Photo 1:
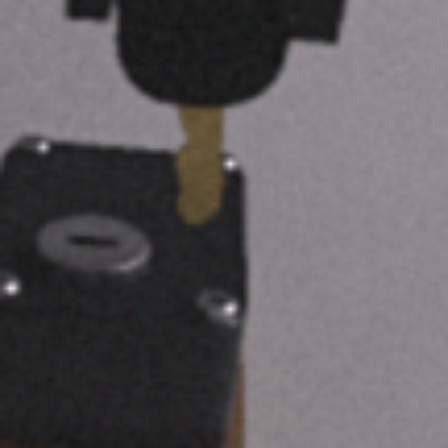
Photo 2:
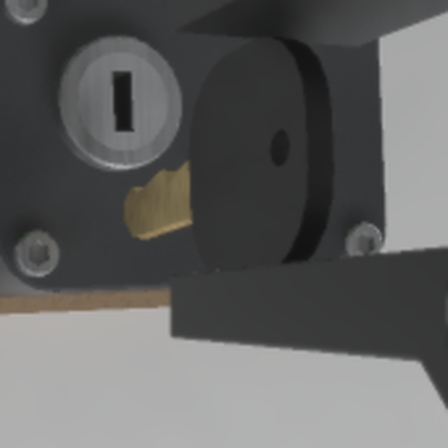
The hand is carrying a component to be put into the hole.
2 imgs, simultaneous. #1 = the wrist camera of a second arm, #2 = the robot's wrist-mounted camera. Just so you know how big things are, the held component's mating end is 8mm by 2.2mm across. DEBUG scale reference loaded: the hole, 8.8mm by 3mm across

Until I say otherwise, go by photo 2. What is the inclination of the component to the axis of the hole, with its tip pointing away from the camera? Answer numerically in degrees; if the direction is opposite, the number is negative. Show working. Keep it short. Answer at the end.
Tip at [131, 212]
30 mm back along its center line: [238, 170]
If it were straight, that would be at [232, 188]
The difference has a component of 12.0 px farther from the camera
At about 7.69 px/mm, that's 12.0 / 7.69 = 1.6 mm
Its rear end leans asin(1.6 / 30) = 3° that way, so its tip points closer to the camera
Answer: -3
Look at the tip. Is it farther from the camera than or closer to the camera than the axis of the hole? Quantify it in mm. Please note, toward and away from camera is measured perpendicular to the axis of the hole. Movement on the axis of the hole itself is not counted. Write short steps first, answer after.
Photo 2: tip at [131, 212], hole at [122, 101]
Photo 1: tip at [194, 220], hole at [93, 241]
Let g be the gap along the axis, d the offset away from photo 2's camera, and s the offset downward in photo 2
s ≈ 15.0 mm
In photo 2 it looks -4.6 mm out along the axis: 0.42 g + 0.9 d - 0.08 s = -4.6
In photo 1 it looks 4.8 mm out along the axis: 0.87 g + 0.47 d + 0.12 s = 4.8
Solving: g = 7.3 mm, d = -7.2 mm
Answer: Closer, 7.2 mm
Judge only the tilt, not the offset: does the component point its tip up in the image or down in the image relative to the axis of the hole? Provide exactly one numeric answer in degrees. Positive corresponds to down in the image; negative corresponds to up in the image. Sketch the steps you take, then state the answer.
Tip at [131, 212]
30 mm back along its center line: [238, 170]
If it were straight, that would be at [232, 188]
The difference has a component of 15.6 px up in the image
At about 8.58 px/mm, that's 15.6 / 8.58 = 1.8 mm
Its rear end leans asin(1.8 / 30) = 3° that way, so its tip points down in the image
Answer: 3
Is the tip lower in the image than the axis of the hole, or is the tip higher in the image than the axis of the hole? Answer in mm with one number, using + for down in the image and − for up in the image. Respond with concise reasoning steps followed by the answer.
Tip at [131, 212], hole at [122, 101]
Gap along the axis ≈ 7.2 mm
Pushed straight in, it lands at [111, 216]
Its miss has a component of 105.6 px down in the image
Scale that way ≈ 7.06 px/mm
Offset = 105.6 / 7.06 = 15.0 mm
Answer: 15.0
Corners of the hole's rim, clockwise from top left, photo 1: [68, 235], [119, 239], [118, 248], [66, 243]
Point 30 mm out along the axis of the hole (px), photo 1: [107, 77]
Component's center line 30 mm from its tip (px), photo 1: [201, 46]
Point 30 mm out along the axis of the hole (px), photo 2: [218, 60]
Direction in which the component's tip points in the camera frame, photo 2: [-0.35, 0.07, 0.93]
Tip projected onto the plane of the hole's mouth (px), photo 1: [189, 258]
